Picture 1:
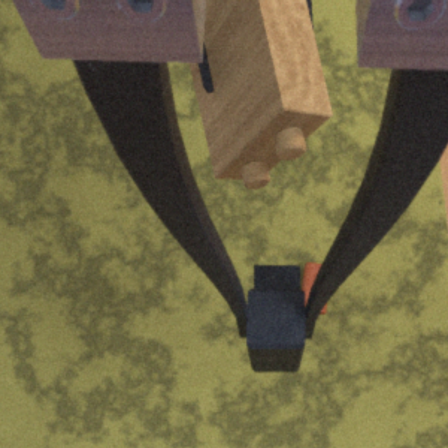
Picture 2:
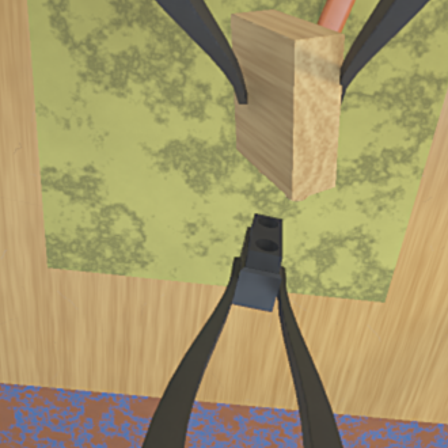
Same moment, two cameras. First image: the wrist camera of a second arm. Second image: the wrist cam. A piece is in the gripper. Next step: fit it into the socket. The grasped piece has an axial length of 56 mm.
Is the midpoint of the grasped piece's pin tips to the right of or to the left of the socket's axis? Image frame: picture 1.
left
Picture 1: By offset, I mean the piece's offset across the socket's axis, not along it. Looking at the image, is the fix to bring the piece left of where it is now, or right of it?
The fix is to bring it right.
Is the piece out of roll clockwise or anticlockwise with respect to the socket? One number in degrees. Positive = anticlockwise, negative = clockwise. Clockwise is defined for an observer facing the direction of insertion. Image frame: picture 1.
31.7
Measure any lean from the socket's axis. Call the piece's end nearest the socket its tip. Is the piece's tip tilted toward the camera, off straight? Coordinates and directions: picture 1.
No.
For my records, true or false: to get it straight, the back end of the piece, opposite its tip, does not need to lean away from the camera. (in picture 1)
False
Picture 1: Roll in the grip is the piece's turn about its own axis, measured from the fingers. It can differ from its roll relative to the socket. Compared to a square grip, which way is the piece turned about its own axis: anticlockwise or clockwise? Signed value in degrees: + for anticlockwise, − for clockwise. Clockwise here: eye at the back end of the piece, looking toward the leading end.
31.7
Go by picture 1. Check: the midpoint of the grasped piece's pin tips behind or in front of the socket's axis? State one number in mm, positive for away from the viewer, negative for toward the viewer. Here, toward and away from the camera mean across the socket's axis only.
-16.4
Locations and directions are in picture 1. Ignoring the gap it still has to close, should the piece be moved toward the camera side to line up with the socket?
No
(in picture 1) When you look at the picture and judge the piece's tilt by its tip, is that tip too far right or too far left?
The tip is too far right.
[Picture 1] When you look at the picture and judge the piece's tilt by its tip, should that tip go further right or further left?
The tip should go further left.
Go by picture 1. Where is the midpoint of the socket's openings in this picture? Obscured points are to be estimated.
[276, 285]
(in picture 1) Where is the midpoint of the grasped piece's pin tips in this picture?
[274, 170]
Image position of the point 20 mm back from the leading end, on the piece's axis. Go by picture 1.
[259, 103]
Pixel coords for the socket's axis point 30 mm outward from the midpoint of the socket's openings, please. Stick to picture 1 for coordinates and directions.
[278, 197]
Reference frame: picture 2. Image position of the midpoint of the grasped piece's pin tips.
[282, 182]
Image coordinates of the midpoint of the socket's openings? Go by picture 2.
[267, 233]
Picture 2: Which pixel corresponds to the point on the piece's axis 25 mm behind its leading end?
[282, 117]
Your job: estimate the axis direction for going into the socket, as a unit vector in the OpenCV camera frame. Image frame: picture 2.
[-0.25, 0.93, 0.26]
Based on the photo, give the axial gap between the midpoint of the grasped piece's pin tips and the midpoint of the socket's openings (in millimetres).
28.9 mm
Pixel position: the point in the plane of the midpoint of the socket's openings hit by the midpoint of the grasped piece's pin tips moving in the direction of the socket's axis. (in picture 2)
[263, 253]
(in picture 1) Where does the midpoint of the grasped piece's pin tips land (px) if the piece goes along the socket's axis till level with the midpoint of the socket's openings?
[272, 264]
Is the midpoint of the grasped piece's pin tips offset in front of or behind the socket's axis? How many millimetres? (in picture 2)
in front, 16.5 mm
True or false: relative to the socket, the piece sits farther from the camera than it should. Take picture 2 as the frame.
False
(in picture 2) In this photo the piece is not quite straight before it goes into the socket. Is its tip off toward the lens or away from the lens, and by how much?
Away from the lens, 11.7°
